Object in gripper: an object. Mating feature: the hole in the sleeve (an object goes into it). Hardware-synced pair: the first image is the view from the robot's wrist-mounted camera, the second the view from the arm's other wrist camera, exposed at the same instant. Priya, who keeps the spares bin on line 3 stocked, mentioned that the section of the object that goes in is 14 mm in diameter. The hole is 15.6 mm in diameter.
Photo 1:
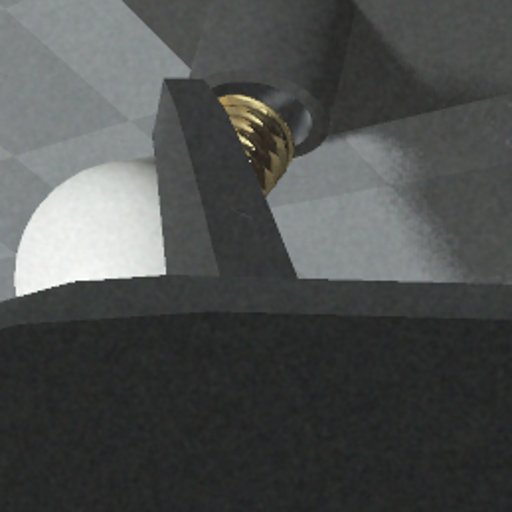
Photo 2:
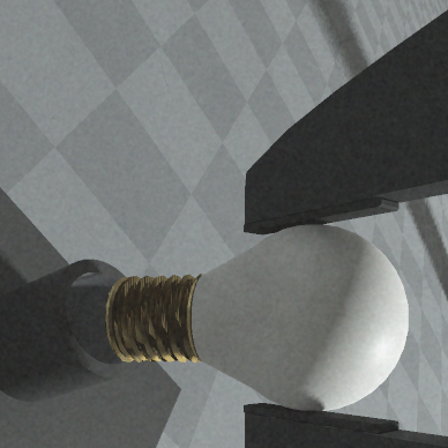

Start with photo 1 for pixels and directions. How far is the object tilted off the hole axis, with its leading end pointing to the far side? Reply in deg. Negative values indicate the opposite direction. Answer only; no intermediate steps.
15

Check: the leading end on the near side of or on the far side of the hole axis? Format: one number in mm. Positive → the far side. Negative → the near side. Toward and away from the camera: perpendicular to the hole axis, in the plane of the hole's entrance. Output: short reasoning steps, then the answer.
Photo 1: leading end at (247,135), hole at (253,117)
Photo 2: leading end at (124,318), hole at (105,317)
Let g be the gap along the axis, d the offset away from photo 1's camera, and s the offset to the right in photo 1
s ≈ -0.1 mm
In photo 1 it looks 2.5 mm out along the axis: 0.81 g + 0.58 d = 2.5
In photo 2 it looks 1.2 mm across the axis (down is positive): -0.96 d - 0.26 s = 1.2
Solving: g = 4.0 mm, d = -1.2 mm
Final answer: -1.2

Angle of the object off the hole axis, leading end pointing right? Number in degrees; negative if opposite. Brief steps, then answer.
Leading end at (247,135)
20 mm back along its center line: (176,223)
If it were straight, that would be at (214,263)
The difference has a component of 46.2 px left
At about 8.16 px/mm, that's 46.2 / 8.16 = 5.7 mm
Its tail end leans asin(5.7 / 20) = 17° that way, so its leading end points right
Final answer: 17

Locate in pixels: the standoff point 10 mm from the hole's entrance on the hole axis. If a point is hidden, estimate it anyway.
(237,177)

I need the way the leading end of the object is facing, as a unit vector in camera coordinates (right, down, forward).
[0.58, -0.59, 0.56]

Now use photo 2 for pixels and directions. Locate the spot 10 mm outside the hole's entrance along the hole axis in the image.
(151,301)

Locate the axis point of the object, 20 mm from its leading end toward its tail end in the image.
(245,318)

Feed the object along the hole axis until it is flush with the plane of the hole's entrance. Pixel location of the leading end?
(107,325)

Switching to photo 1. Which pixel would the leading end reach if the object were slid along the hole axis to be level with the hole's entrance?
(254,112)
